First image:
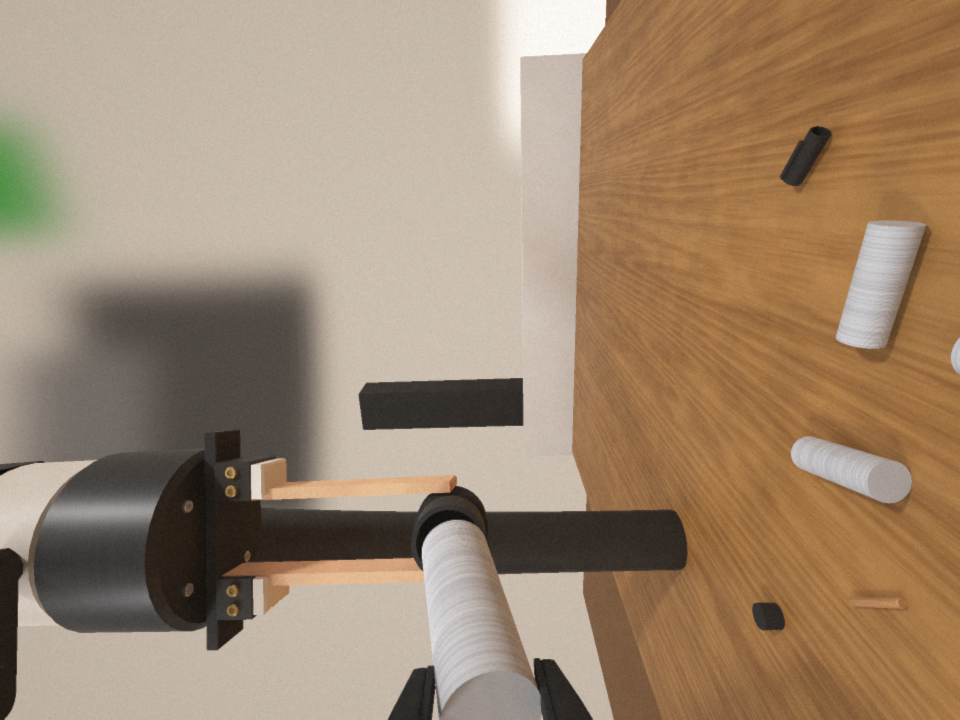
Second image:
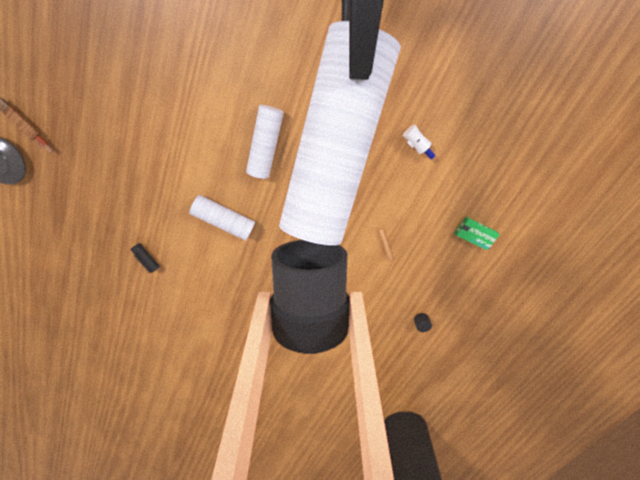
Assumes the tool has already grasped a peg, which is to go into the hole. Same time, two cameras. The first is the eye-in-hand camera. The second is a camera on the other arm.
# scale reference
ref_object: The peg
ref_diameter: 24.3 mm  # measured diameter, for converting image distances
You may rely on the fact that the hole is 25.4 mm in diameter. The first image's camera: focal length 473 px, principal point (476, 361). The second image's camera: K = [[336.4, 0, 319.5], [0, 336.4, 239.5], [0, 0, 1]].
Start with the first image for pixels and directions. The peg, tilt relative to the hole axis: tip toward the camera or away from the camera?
toward

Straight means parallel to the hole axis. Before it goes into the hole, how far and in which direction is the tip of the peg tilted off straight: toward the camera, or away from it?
14° toward the camera

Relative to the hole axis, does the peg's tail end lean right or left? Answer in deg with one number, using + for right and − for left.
+11
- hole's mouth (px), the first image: (448, 543)
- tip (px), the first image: (454, 550)
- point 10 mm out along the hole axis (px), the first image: (447, 551)
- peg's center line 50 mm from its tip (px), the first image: (478, 655)
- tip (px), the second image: (310, 233)
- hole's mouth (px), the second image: (309, 254)
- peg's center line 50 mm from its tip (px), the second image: (348, 96)
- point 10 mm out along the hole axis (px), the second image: (309, 229)
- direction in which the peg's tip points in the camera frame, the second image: [-0.27, 0.93, 0.25]
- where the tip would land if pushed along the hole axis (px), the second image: (310, 251)
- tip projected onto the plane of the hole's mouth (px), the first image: (455, 544)
